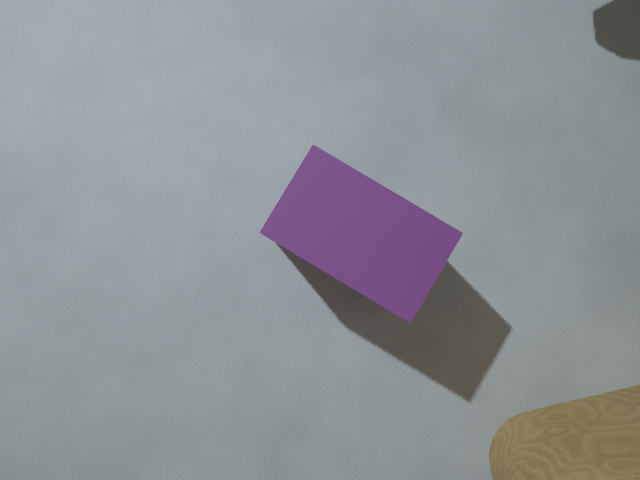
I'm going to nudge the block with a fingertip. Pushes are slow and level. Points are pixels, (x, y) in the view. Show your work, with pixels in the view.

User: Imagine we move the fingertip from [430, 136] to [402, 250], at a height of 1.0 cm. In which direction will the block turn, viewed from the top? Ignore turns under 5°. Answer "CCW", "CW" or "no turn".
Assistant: Center of mass: [355, 237]
Looking along the push, its line passes 2.0 cm left of the center of mass.
Pushing on the left turns it clockwise.
Answer: CW
